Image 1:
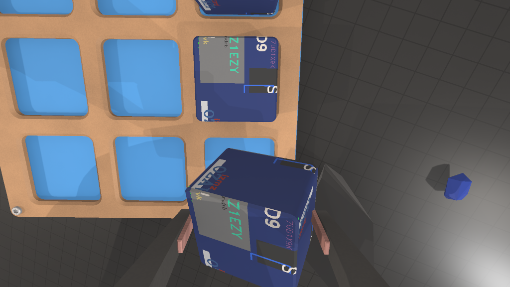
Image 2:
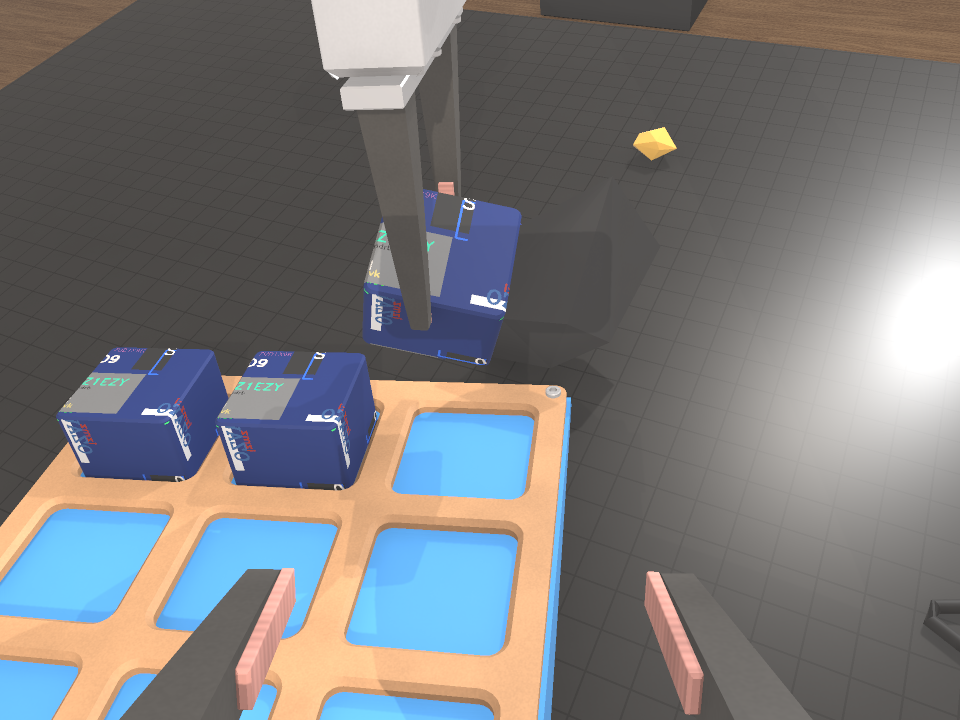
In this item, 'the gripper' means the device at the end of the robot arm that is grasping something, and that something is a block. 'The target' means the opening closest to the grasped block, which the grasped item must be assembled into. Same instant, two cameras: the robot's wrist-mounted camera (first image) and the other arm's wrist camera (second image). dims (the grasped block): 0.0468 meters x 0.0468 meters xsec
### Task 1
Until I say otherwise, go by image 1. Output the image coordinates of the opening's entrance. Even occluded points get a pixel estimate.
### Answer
(239, 172)
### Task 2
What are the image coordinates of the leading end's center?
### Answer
(269, 193)
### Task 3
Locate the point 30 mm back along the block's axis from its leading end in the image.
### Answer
(244, 237)
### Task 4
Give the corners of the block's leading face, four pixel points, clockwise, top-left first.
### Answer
(226, 148), (316, 164), (310, 236), (234, 214)
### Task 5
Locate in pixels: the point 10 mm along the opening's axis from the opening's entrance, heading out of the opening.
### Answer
(238, 177)
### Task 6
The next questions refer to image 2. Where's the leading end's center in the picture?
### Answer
(436, 302)
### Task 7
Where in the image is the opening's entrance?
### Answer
(465, 446)
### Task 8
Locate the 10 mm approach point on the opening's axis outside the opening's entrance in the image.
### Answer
(462, 426)
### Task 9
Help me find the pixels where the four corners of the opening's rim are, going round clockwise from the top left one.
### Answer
(414, 402), (535, 406), (523, 496), (387, 489)
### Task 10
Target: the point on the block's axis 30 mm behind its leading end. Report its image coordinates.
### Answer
(444, 255)
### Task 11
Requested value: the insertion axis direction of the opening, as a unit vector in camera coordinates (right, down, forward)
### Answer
[0.08, 0.81, 0.59]
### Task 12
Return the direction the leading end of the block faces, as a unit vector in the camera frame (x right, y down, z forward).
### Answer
[-0.13, 0.48, 0.87]
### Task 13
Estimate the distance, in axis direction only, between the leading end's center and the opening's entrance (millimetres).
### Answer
53.9 mm
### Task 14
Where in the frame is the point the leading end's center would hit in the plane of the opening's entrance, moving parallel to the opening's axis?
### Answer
(450, 414)
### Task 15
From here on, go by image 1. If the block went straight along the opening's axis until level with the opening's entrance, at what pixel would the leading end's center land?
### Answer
(265, 160)
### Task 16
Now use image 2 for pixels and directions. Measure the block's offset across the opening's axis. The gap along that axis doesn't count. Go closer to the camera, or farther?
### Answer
Closer.
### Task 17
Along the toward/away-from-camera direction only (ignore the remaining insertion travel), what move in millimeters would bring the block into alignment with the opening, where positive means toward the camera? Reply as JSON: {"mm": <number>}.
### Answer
{"mm": 20.5}
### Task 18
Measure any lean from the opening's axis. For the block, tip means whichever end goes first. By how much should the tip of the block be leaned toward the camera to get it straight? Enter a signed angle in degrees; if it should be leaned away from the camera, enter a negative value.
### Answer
26.6°
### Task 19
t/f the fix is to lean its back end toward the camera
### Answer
false
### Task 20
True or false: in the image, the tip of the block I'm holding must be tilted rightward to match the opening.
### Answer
True
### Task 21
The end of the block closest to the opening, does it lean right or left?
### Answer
It leans left.
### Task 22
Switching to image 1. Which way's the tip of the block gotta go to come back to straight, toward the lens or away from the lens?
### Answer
Away
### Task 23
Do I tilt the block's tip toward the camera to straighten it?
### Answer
No.
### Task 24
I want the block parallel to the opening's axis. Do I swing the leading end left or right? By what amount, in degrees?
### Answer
left, 22.6°
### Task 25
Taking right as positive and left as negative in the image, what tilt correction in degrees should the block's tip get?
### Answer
-22.6°
